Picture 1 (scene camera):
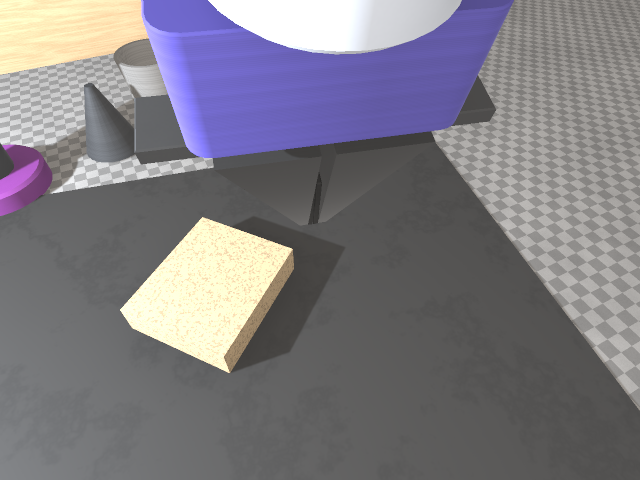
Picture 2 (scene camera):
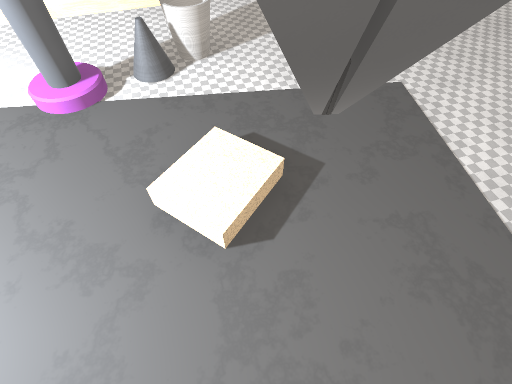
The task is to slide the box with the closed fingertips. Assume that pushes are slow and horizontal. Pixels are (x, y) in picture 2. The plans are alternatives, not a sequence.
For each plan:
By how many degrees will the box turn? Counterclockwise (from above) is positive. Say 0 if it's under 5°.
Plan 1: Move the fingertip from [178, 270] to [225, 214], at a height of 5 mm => 19
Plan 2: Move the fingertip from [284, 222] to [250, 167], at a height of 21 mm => 24
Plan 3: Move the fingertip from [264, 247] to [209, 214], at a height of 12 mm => -23
